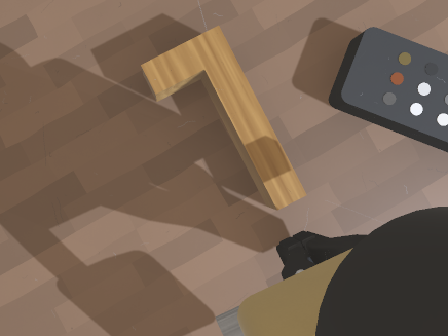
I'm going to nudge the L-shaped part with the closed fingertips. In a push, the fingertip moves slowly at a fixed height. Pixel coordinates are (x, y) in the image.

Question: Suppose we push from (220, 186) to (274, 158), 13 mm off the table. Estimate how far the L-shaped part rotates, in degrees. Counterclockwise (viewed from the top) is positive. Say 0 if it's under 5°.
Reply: 23

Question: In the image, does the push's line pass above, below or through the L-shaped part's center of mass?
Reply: Below it

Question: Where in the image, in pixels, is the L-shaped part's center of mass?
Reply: (227, 109)

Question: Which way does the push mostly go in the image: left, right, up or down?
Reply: right
